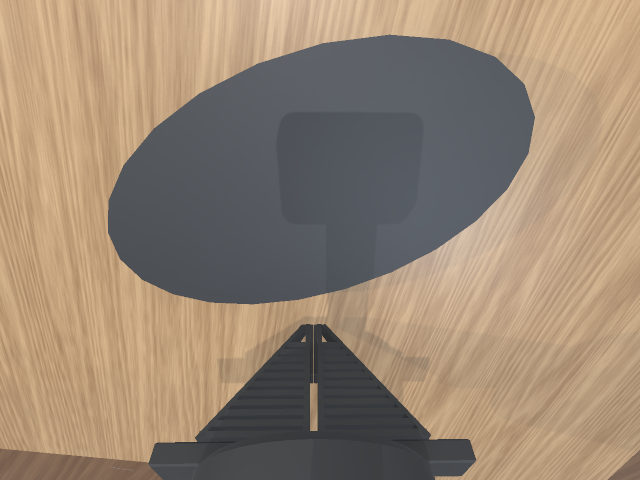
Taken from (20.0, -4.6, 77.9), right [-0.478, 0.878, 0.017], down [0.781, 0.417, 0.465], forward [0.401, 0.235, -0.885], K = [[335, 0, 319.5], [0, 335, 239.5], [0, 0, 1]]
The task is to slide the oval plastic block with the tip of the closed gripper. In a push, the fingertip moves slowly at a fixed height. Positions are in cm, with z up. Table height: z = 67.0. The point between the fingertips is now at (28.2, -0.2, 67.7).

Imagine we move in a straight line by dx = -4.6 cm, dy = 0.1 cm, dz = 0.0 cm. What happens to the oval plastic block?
It slides, and turns counterclockwise by about 15° (seen from above).

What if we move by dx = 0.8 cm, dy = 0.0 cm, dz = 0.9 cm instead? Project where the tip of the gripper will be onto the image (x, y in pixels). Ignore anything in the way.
(304, 359)

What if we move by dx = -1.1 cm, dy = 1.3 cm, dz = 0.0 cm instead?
(357, 321)

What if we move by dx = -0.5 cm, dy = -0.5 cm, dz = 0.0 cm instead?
(307, 316)

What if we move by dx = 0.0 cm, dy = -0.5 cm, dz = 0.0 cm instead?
(303, 324)
